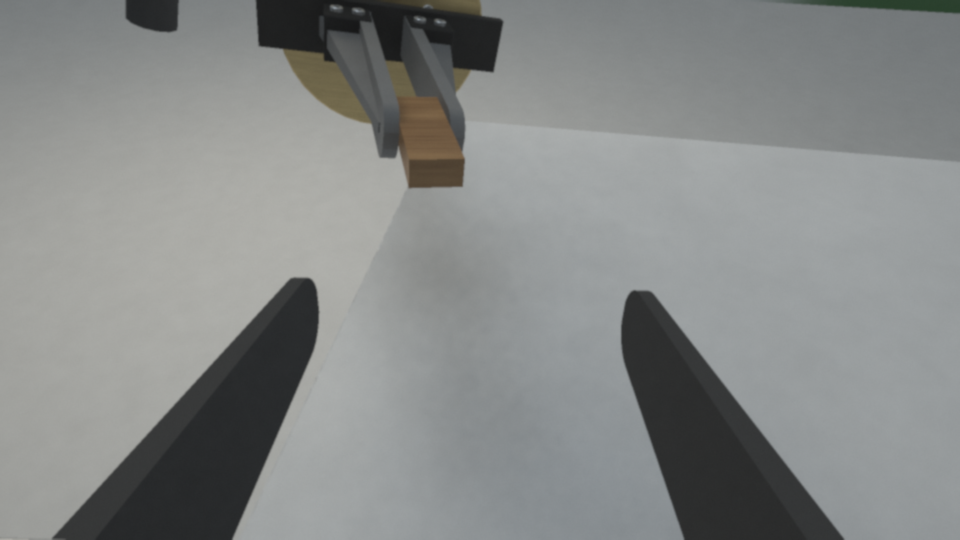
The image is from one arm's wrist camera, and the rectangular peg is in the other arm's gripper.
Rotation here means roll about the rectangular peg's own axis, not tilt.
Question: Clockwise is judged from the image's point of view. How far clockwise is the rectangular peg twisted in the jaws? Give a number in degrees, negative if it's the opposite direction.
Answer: -5
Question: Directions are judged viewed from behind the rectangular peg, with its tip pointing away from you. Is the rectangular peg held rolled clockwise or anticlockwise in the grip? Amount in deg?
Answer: 5° clockwise
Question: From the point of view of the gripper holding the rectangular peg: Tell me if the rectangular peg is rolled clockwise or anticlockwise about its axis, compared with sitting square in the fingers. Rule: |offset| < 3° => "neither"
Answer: clockwise
